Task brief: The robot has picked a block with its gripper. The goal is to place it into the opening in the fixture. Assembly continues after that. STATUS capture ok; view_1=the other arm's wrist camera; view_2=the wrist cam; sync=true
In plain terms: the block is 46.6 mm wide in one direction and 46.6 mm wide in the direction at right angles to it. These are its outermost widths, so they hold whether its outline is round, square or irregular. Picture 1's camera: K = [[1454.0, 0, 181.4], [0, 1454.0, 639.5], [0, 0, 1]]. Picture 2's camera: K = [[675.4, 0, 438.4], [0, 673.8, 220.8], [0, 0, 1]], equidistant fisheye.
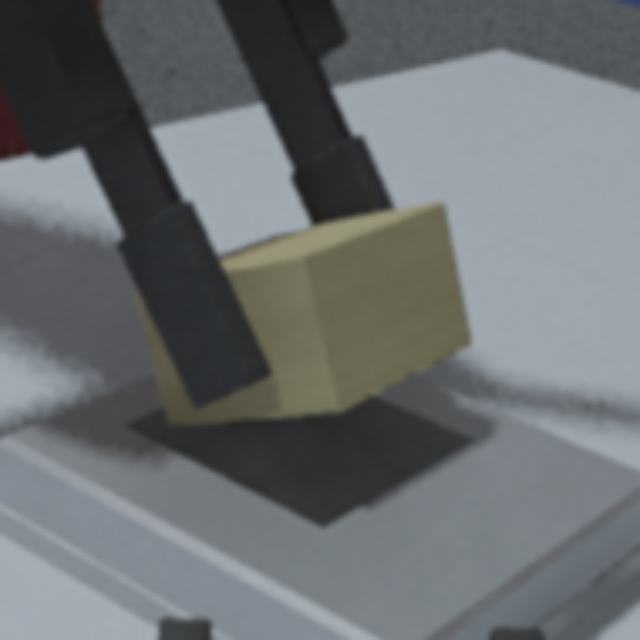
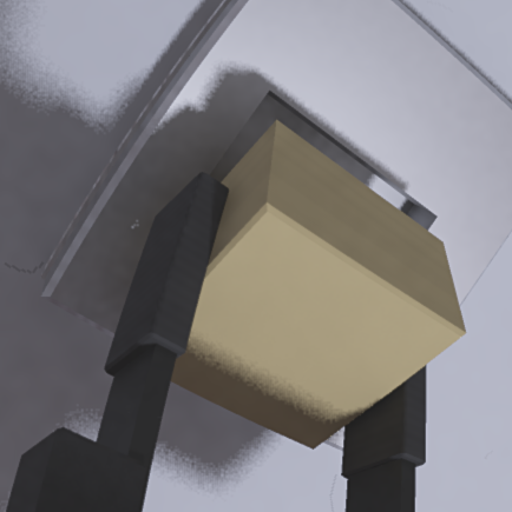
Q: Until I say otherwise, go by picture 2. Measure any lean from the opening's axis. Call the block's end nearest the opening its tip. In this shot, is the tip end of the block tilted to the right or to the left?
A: It's tilted to the right.
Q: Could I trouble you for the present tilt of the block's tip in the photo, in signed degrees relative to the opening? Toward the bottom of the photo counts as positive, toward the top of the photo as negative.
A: -19.8°
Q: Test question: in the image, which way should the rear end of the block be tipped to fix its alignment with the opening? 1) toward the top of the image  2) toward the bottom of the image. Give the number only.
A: 1
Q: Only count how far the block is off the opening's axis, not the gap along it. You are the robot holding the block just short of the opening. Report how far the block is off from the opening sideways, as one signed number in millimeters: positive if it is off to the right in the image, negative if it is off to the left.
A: -2.1 mm
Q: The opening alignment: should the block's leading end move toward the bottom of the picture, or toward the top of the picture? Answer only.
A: down
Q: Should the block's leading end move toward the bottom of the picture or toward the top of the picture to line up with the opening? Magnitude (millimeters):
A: down, 3.1 mm
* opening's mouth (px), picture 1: (300, 433)
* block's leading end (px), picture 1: (320, 387)
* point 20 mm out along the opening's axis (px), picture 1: (312, 346)
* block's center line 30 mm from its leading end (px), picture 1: (287, 244)
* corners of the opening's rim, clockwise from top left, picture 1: (122, 425), (282, 354), (475, 440), (323, 528)
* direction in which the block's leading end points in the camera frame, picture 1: [0.26, 0.92, 0.31]
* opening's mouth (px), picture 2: (293, 250)
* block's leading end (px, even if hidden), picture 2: (294, 251)
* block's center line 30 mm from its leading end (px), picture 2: (292, 349)
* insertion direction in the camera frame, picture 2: [-0.45, -0.24, 0.86]
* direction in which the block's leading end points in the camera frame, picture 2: [-0.15, -0.58, 0.80]
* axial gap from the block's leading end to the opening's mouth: 10.1 mm
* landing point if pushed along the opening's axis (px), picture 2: (284, 239)
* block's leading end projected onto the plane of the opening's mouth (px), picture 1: (314, 429)
